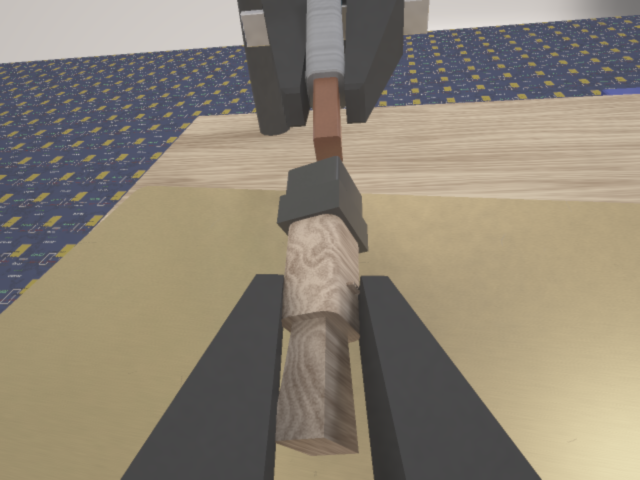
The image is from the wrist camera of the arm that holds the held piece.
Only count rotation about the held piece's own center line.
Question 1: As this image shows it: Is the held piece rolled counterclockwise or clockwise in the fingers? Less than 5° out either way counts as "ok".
Counterclockwise
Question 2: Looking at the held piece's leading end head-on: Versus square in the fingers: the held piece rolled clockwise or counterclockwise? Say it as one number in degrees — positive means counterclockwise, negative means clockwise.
-28
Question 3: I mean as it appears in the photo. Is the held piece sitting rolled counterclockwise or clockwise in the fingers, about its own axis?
Counterclockwise
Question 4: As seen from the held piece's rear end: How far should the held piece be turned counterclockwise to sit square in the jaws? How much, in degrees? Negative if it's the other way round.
-28
